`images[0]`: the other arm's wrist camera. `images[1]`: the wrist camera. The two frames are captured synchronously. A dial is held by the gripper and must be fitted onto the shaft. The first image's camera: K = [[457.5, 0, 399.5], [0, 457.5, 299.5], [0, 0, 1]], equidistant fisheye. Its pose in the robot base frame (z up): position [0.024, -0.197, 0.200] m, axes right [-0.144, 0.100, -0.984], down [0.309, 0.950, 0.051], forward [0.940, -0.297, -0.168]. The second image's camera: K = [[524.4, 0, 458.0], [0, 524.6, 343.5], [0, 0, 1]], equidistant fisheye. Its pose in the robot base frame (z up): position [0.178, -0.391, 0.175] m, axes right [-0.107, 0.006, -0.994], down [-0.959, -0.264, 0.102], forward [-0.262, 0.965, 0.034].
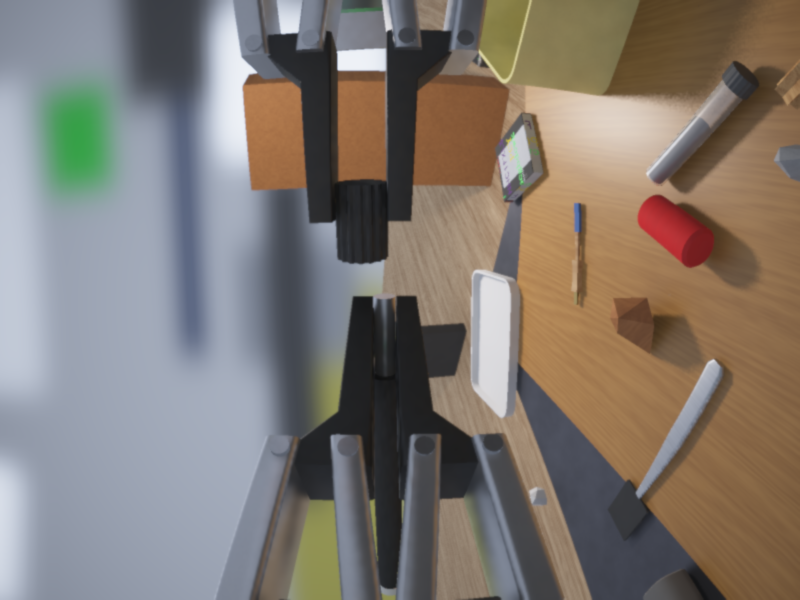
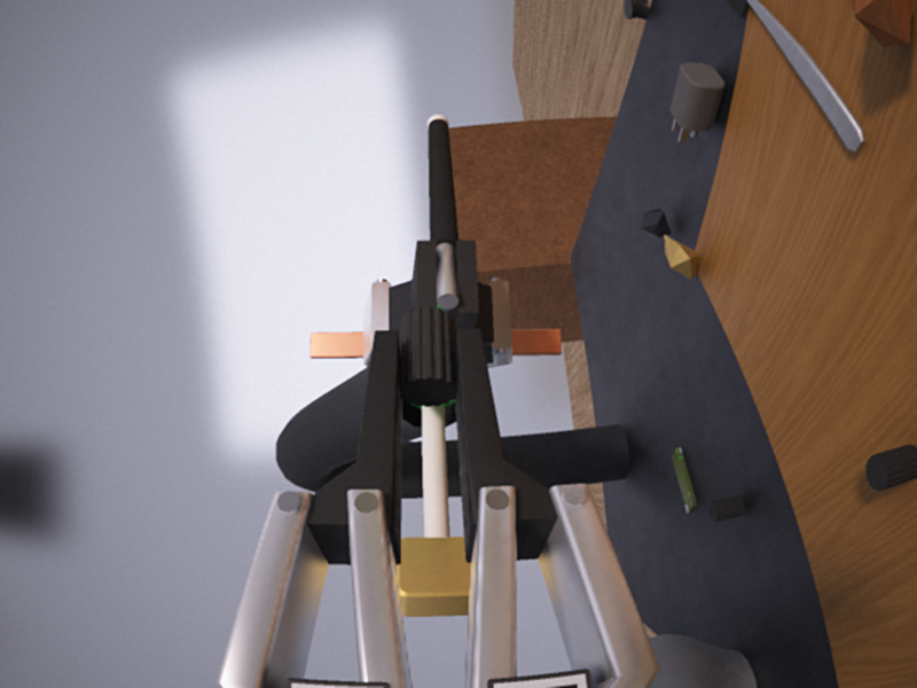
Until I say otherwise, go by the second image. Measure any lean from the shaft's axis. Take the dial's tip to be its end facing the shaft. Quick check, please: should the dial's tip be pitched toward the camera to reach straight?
No
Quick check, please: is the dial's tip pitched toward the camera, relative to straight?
Yes
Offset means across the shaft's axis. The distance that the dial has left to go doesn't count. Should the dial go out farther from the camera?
Yes
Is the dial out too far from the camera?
No
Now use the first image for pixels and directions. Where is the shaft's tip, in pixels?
[384, 296]
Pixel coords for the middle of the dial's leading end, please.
[362, 256]
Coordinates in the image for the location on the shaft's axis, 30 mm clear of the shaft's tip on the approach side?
[382, 193]
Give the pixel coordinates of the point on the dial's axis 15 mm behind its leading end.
[361, 206]
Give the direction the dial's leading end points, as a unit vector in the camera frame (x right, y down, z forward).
[0.00, 0.93, 0.37]
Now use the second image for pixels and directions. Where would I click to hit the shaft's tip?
[447, 301]
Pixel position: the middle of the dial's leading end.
[427, 323]
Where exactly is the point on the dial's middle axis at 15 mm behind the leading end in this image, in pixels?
[428, 369]
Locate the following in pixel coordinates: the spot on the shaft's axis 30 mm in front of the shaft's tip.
[452, 382]
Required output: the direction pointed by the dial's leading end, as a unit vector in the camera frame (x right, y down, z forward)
[-0.04, -0.82, 0.58]
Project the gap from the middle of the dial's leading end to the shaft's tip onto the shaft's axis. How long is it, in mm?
11.4 mm
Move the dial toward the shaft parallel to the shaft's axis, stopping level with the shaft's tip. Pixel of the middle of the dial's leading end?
[427, 295]
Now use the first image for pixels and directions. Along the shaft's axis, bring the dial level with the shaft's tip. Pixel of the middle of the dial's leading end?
[363, 294]
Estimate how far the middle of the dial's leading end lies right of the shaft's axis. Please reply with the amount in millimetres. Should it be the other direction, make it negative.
-6.0
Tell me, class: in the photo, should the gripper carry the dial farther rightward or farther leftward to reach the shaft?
It should carry it farther rightward.
